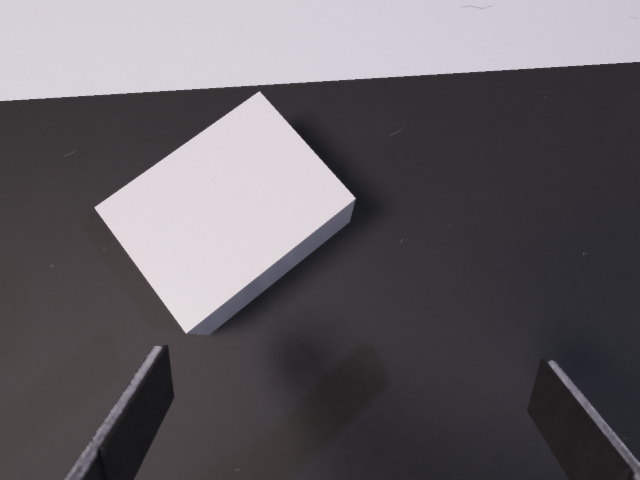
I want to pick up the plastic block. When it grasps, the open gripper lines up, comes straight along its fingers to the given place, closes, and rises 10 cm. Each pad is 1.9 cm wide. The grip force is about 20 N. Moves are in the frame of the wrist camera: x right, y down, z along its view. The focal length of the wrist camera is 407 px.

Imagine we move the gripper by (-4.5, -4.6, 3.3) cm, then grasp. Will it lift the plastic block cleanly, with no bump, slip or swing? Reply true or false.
false

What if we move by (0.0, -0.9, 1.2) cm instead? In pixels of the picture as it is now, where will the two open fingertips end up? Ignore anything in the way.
(185, 331) and (513, 343)
